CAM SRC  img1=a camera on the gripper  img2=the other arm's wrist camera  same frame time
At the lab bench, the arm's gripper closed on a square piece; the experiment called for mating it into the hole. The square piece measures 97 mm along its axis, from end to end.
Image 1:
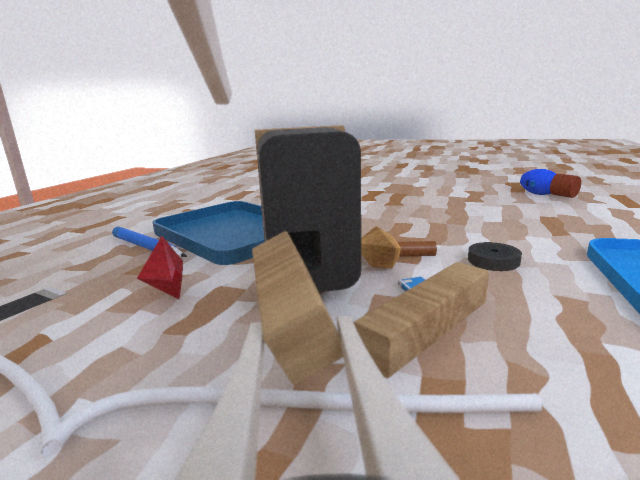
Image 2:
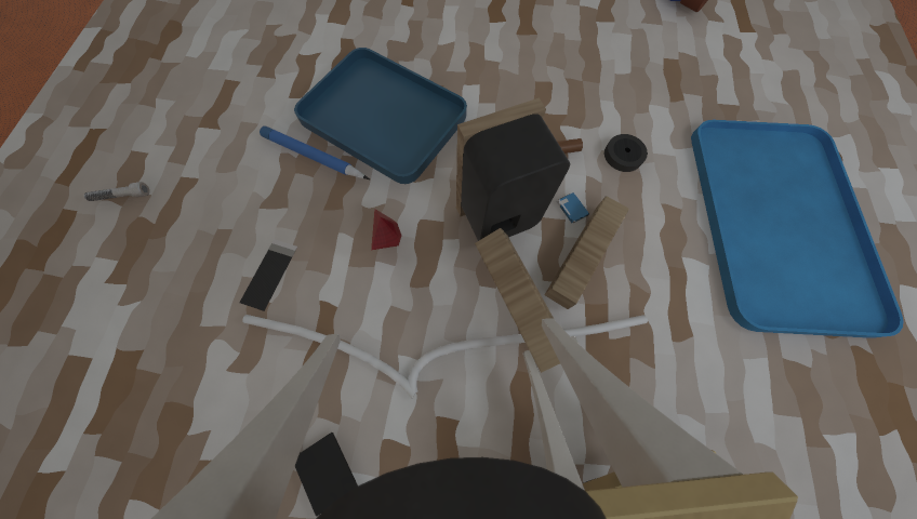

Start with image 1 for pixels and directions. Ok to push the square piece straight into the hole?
Not yet. Tilt the square piece's back end 3° away from the viewer, pivoting on its tip. Twist it 23° clockwise, as seen from its back end. Shift the square piece 13.0 mm to the right and 3.7 mm away from the viewer. Then slide it straight in.
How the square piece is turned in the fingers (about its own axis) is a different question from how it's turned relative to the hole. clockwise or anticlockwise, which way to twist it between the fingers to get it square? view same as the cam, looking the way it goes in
clockwise
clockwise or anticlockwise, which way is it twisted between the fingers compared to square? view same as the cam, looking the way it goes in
anticlockwise
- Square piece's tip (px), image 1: [278, 256]
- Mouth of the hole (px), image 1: [300, 251]
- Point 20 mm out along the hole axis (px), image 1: [305, 264]
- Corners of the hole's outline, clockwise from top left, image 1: [278, 233], [320, 229], [321, 268], [281, 272]
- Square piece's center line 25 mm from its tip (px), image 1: [283, 271]
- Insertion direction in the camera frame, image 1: [-0.18, -0.32, 0.93]
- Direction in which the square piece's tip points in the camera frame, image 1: [-0.20, -0.27, 0.94]
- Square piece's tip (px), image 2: [491, 239]
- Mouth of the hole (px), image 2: [504, 226]
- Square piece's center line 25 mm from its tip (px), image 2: [507, 268]
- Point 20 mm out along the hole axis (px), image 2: [516, 249]
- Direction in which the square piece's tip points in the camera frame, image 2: [-0.41, -0.84, 0.35]
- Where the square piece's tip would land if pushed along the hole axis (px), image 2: [488, 232]
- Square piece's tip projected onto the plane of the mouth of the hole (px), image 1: [277, 252]
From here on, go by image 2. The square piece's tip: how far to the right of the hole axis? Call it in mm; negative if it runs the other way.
-12.7
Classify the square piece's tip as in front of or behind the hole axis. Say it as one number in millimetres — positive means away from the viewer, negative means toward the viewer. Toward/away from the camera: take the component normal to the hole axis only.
-4.8
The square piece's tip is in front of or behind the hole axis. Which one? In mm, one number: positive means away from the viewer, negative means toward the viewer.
-4.8
